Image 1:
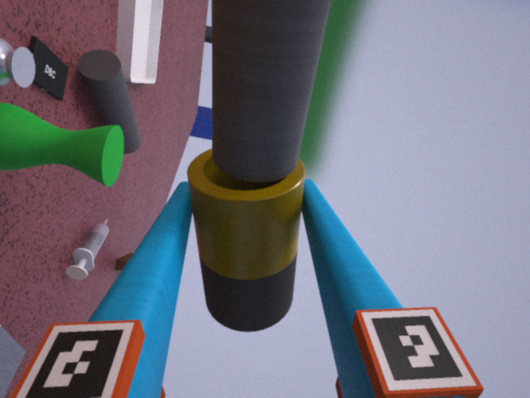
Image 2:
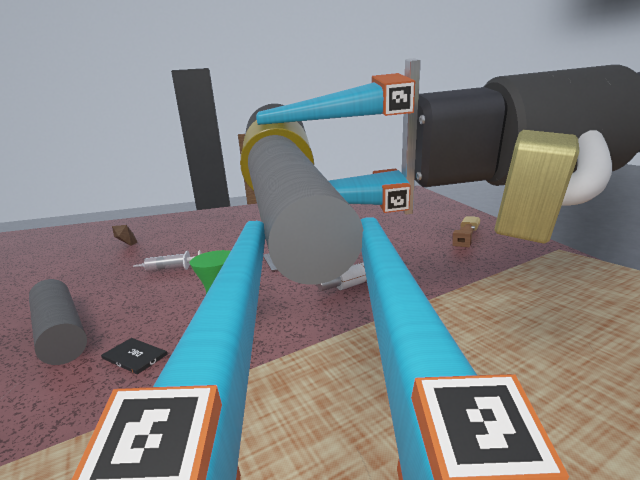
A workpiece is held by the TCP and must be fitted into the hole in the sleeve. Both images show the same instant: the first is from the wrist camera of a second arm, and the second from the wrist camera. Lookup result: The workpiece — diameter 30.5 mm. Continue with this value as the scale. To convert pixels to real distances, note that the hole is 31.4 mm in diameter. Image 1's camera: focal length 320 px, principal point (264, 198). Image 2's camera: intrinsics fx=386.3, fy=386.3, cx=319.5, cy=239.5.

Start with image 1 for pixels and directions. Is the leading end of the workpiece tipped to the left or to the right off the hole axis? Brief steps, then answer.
Leading end at (255, 155)
30 mm back along its center line: (263, 71)
If it were straight, that would be at (254, 67)
The difference has a component of 8.9 px to the right
At about 3.32 px/mm, that's 8.9 / 3.32 = 2.7 mm
Its back end leans asin(2.7 / 30) = 5° that way, so its leading end points to the left
Final answer: Left
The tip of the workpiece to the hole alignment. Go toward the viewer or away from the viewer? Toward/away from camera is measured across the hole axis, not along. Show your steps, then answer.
Image 1: leading end at (255, 155), hole at (246, 166)
Image 2: leading end at (275, 162), hole at (277, 165)
Let g be the gap along the axis, d the offset away from image 1's camera, and s the offset to the right in image 1
s ≈ 3.2 mm
In image 1 it looks 4.0 mm out along the axis: 0.87 g + 0.49 d - 0.01 s = 4.0
In image 2 it looks -1.2 mm across the axis (right is positive): -1.0 d - 0.06 s = -1.2
Solving: g = 4.1 mm, d = 1.0 mm
Final answer: Toward
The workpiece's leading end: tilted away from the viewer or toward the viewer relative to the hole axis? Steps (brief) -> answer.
If it were straight, the workpiece would be seen about 63° from end-on
It's seen about 57° from end-on
Its back end leans 63 - 57 = 6° toward the viewer, so its leading end points away from the viewer
Final answer: Away
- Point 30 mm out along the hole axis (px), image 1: (244, 81)
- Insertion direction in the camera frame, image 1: [-0.01, 0.82, 0.57]
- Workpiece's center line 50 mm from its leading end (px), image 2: (288, 188)
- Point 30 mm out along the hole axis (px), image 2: (278, 185)
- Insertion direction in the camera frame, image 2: [-0.12, -0.50, 0.86]
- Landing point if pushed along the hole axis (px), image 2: (275, 160)
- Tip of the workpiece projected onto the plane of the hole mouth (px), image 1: (255, 165)
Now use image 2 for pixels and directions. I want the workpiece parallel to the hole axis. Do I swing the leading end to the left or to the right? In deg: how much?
Right, 6°
